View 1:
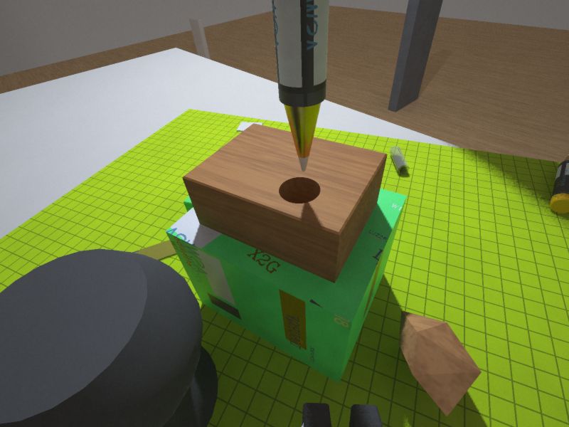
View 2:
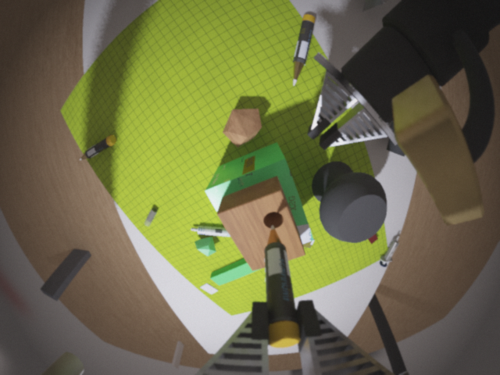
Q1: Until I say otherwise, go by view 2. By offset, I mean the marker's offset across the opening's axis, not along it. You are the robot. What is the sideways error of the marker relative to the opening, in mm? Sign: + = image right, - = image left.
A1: -1 mm
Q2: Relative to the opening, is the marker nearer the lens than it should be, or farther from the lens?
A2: Nearer
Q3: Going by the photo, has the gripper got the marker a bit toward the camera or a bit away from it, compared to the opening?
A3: A bit toward the camera, 1 mm.
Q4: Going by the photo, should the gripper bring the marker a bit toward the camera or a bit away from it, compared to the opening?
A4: A bit away from the camera, 1 mm.
